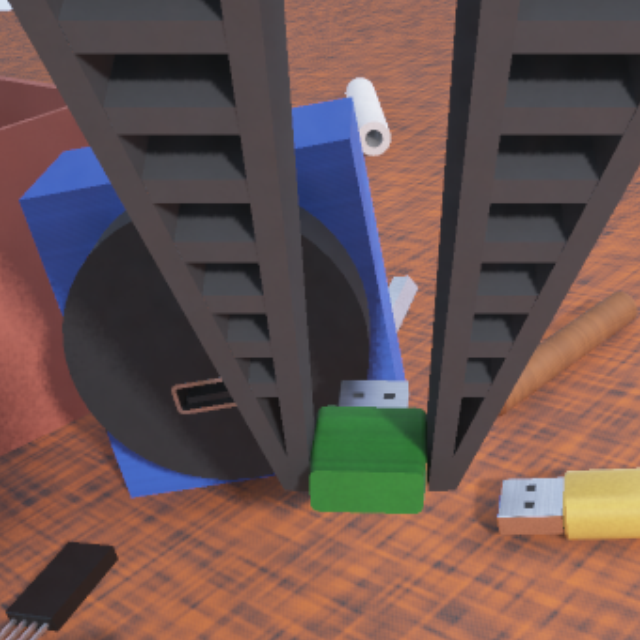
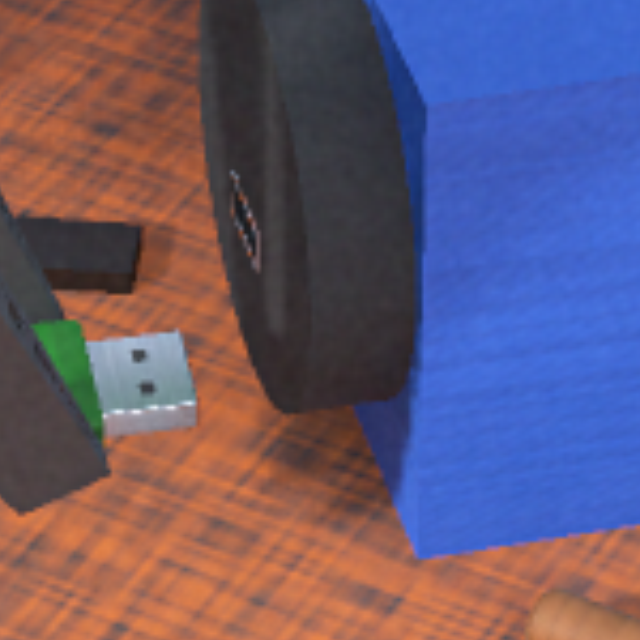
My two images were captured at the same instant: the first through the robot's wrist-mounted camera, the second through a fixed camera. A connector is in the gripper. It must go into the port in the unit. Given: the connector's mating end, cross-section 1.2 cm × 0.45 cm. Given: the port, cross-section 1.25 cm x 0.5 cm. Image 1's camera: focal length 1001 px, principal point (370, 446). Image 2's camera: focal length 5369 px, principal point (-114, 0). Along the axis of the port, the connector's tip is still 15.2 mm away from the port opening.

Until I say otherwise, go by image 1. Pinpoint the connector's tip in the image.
(375, 390)
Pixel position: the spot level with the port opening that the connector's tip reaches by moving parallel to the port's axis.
(374, 352)
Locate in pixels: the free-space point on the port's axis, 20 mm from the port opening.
(194, 449)
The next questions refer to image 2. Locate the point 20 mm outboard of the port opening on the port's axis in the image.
(91, 245)
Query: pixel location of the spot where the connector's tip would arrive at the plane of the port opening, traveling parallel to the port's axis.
(311, 359)
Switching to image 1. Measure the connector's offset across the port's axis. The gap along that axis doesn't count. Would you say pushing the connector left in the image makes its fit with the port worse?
No
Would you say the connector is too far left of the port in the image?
No
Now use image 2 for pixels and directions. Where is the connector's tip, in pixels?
(189, 378)
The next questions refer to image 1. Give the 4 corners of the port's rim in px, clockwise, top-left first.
(175, 389), (237, 378), (243, 400), (182, 410)
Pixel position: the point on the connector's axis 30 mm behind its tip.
(367, 487)
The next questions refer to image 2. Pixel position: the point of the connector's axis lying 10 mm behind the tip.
(108, 388)
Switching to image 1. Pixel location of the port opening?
(209, 395)
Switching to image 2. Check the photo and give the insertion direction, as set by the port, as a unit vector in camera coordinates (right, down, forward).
[0.98, -0.14, 0.13]
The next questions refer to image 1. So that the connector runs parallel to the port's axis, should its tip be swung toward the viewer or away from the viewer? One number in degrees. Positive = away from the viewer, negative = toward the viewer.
1
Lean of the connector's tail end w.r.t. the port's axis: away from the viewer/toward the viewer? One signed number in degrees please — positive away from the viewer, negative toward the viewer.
1
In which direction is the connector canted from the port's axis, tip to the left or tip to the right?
Right
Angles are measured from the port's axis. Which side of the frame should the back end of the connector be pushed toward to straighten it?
Right
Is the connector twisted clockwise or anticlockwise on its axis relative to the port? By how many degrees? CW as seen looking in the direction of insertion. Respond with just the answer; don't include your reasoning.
Clockwise, 10°
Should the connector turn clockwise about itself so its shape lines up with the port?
No
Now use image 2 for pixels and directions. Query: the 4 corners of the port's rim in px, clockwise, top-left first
(233, 178), (257, 235), (257, 266), (233, 209)
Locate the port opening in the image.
(245, 222)
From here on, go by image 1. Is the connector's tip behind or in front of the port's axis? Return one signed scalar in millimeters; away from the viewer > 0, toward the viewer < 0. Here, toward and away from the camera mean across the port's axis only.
-14.6
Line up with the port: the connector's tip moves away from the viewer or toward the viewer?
Away
